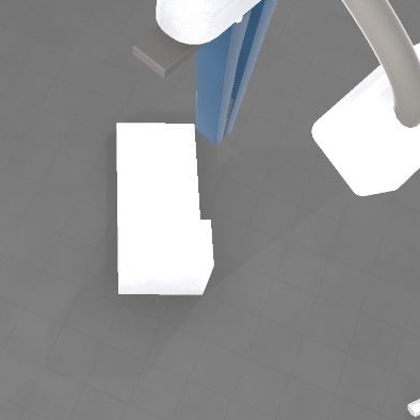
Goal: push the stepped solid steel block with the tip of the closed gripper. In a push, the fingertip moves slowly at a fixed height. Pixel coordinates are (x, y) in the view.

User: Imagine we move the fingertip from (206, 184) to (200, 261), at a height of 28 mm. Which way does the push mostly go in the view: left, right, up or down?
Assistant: down

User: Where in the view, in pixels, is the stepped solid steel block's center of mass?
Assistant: (160, 229)

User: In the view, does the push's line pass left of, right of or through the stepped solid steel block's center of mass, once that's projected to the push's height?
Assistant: Right of it

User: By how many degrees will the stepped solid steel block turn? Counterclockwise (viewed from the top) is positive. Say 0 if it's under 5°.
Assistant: -29
